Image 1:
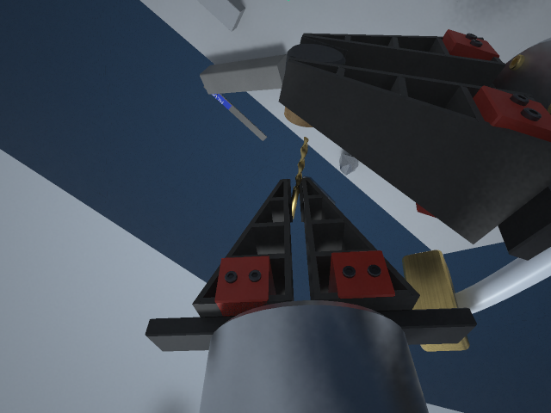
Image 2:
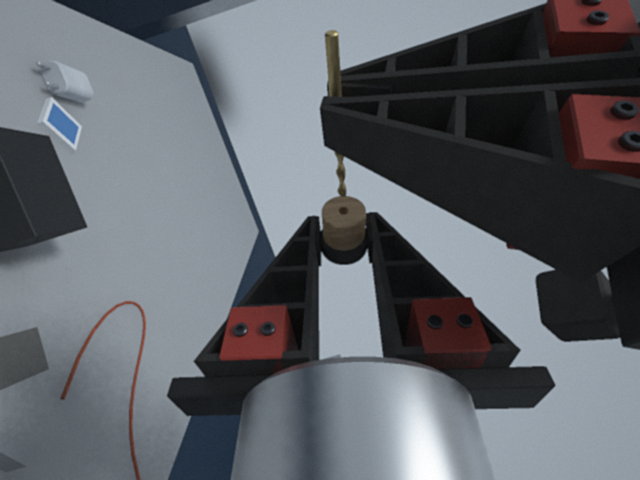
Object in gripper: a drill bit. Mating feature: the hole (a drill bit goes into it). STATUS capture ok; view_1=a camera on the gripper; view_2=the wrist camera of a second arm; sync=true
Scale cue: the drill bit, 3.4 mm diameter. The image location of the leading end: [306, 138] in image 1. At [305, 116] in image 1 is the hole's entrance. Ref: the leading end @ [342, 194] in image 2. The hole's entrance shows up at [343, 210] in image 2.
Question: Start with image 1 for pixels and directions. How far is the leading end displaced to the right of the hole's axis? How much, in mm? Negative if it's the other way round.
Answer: 2
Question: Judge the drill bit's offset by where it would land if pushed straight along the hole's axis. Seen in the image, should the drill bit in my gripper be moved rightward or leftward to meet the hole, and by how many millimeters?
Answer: Leftward, 2 mm
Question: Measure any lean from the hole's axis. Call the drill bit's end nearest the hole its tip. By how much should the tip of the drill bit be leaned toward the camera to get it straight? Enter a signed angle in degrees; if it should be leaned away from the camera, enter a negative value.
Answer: -2°
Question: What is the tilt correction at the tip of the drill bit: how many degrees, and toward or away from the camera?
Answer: 2° away from the camera
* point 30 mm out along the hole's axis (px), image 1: [295, 174]
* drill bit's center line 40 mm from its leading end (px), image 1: [293, 202]
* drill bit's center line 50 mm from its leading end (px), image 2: [332, 47]
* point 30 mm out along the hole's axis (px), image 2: [343, 145]
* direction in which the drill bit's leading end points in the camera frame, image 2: [0.10, 0.62, 0.78]
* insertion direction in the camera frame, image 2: [0.06, 0.62, 0.78]
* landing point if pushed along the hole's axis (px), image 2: [342, 214]
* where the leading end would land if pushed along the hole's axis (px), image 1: [310, 116]
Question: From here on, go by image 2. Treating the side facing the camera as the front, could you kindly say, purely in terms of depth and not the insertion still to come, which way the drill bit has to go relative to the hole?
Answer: Toward the back
